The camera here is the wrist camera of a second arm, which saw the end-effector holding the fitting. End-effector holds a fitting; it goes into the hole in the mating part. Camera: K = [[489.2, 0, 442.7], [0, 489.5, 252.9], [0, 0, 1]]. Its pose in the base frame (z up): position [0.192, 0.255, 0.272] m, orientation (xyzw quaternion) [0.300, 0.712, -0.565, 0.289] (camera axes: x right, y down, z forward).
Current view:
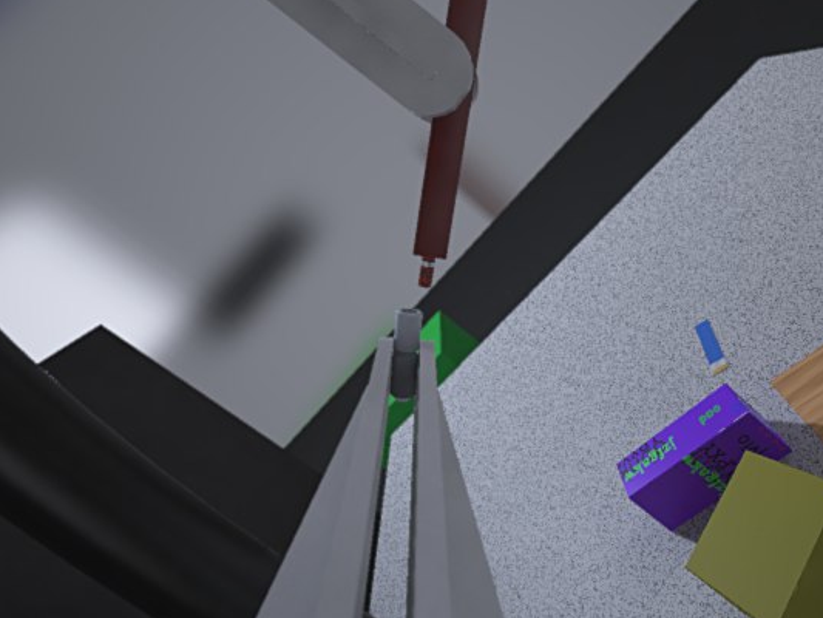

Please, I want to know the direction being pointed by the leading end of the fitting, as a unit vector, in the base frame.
[0.84, -0.03, -0.54]

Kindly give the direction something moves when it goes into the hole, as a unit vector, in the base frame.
[0.81, 0.05, -0.58]

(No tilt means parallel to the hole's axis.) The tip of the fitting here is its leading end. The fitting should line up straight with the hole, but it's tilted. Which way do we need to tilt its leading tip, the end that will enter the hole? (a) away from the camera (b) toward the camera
b

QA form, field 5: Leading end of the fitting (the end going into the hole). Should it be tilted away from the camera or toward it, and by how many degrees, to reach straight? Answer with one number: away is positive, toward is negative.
-4.5°

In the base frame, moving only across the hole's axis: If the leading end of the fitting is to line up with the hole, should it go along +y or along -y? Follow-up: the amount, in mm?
7 mm +y

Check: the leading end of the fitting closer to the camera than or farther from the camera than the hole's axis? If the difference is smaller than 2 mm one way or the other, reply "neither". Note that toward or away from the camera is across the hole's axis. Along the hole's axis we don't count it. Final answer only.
Farther

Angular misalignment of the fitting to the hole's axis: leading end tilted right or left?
Left

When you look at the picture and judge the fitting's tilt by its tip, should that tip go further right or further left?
The tip should go further right.
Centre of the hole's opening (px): [409, 311]
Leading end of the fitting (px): [424, 285]
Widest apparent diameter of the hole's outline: 16 px
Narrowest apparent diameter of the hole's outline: 4 px
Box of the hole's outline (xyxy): [401, 308, 417, 313]
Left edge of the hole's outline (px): [401, 310]
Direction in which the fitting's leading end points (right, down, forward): [-0.15, 0.97, 0.20]
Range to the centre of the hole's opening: 12.8 cm
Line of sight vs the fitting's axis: 74.5 degrees
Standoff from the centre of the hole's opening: 6 mm
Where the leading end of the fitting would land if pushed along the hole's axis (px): [422, 305]
